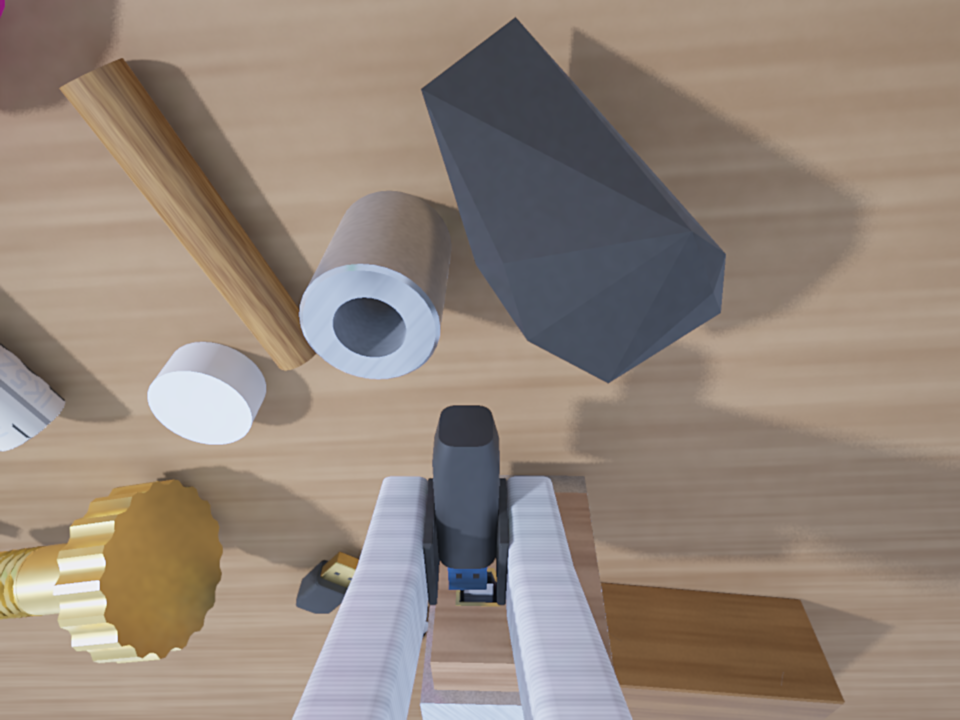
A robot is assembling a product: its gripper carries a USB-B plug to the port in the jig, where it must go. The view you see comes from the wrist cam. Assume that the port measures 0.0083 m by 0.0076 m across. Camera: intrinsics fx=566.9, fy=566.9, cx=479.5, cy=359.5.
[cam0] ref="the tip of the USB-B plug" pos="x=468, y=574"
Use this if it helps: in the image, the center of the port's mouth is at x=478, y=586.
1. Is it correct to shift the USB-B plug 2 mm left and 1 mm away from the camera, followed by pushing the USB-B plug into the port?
No. That move goes the wrong way. Move the USB-B plug 2 mm right and 1 mm away from the camera. Then slide it straight in.
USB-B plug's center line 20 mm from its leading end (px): x=467, y=518
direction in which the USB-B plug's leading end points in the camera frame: [-0.01, 0.78, 0.62]
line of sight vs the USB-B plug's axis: 30.7 degrees
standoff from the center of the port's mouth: 7 mm
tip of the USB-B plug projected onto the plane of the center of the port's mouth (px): x=468, y=591
